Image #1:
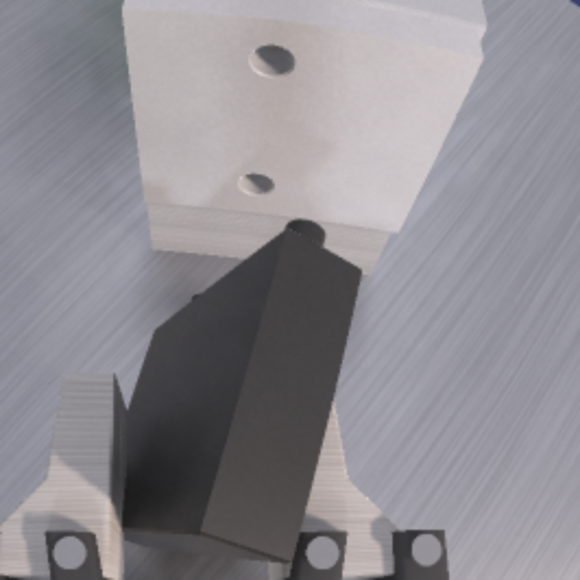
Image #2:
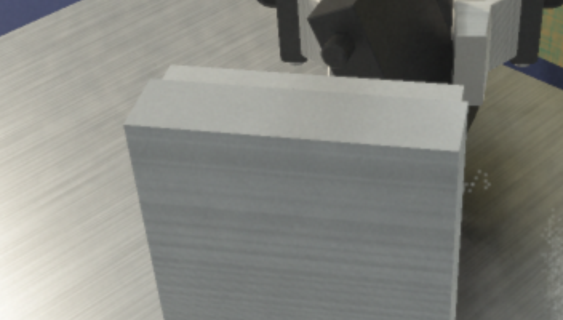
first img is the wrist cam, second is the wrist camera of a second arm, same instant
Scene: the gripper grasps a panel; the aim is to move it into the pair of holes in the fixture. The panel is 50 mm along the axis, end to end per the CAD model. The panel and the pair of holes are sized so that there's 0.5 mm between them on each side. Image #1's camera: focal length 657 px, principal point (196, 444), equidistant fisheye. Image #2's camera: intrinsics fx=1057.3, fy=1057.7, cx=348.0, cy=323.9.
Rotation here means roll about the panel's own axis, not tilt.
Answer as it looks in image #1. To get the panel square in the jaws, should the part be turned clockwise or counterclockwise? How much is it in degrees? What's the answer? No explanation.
Counterclockwise, 24°

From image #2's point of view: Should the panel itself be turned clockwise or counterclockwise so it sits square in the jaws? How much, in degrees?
Clockwise, 24°

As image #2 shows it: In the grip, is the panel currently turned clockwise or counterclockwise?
Counterclockwise
